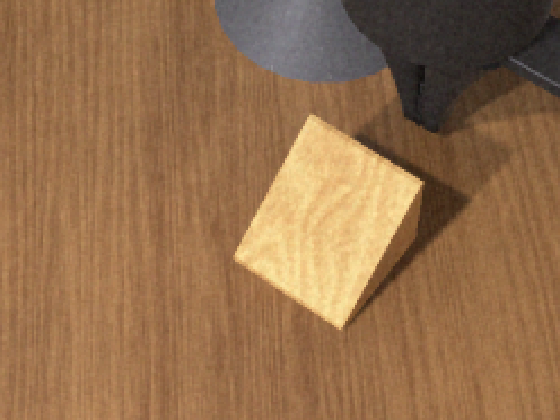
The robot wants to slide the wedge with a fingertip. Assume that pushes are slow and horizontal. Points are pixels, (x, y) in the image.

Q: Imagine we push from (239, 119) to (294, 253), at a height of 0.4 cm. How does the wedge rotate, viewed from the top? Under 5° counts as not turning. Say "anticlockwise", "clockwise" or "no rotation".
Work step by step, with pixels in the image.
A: In the image, it goes mostly down.
The center of mass is at (337, 217). Projected to the push's height, it's at (336, 230).
The push's line passes left of the center of mass.
Pushing down, left of the center of mass, turns it counterclockwise.
Answer: anticlockwise
